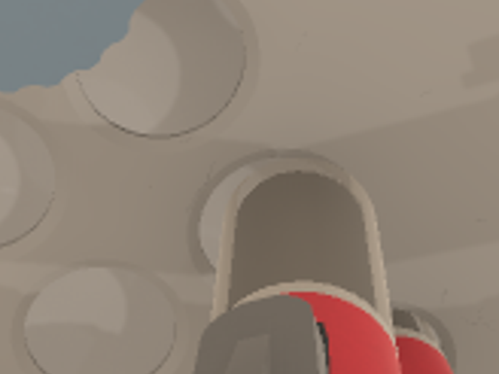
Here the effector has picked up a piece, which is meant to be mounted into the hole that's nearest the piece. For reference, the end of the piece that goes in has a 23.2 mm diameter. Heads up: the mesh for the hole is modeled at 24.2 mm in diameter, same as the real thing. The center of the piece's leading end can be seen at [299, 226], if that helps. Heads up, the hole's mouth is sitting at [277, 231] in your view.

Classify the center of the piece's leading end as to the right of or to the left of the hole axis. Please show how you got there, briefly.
Tip at [299, 226], hole at [277, 231]
Gap along the axis ≈ 3.2 mm
Pushed straight in, it lands at [295, 216]
Its miss has a component of 21.9 px right
Scale that way ≈ 6.47 px/mm
Offset = 21.9 / 6.47 = 3.4 mm
Answer: Right

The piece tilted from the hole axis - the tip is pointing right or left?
Right

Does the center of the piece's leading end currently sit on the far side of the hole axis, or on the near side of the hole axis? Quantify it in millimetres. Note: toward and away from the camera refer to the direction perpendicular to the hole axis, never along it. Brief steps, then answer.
Tip at [299, 226], hole at [277, 231]
Gap along the axis ≈ 3.2 mm
Pushed straight in, it lands at [295, 216]
Its miss has a component of 8.1 px to the near side
Scale that way ≈ 5.62 px/mm
Offset = 8.1 / 5.62 = 1.4 mm
Answer: 1.4 mm to the near side

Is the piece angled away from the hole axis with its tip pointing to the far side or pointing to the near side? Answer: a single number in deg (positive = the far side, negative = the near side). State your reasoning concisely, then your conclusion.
Tip at [299, 226]
10 mm back along its center line: [299, 256]
If it were straight, that would be at [311, 258]
The difference has a component of 5.6 px to the near side
At about 5.91 px/mm, that's 5.6 / 5.91 = 0.9 mm
Its back end leans asin(0.9 / 10) = 5° that way, so its tip points to the far side
Answer: +5
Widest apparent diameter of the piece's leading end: 137 px
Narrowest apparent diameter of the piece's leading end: 123 px
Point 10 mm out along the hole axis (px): [288, 263]
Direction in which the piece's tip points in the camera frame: [0.03, -0.45, 0.89]
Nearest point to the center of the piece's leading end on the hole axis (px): [281, 241]
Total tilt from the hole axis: 10 deg
